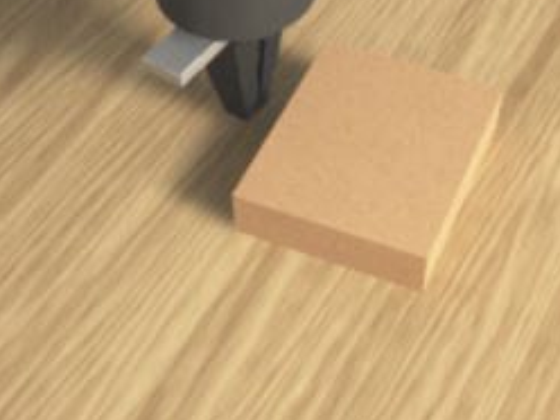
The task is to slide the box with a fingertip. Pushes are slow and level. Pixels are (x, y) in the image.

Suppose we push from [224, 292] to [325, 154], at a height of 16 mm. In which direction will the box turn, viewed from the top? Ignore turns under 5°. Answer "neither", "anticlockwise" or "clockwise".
clockwise
